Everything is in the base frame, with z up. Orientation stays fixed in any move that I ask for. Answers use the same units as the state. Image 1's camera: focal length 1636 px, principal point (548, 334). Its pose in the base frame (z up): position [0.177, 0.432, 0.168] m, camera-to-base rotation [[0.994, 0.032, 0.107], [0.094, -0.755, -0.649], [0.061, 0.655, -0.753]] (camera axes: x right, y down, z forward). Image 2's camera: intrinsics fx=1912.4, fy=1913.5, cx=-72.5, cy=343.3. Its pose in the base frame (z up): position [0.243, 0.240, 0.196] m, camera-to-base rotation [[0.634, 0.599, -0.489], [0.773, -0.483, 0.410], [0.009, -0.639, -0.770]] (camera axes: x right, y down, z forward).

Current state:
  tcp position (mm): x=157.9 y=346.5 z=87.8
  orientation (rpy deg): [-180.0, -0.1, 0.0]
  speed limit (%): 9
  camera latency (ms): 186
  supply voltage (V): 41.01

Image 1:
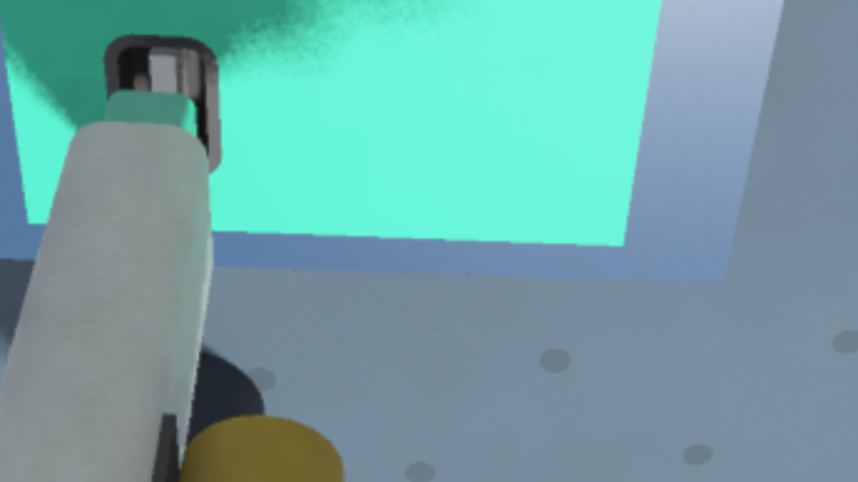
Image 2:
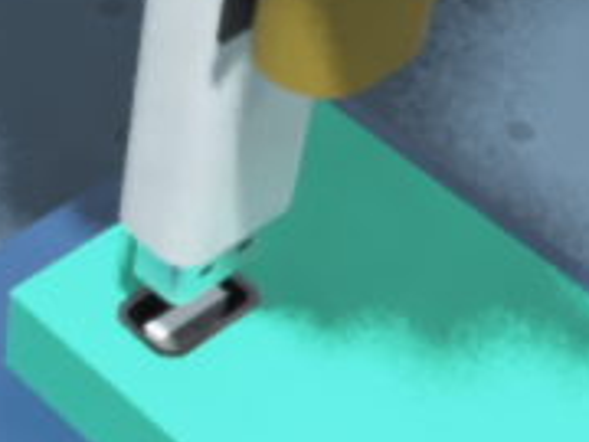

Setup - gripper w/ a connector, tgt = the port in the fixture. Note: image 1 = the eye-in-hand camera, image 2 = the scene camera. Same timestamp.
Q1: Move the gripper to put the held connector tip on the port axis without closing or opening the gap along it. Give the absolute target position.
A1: x=157.9 y=346.4 z=87.8
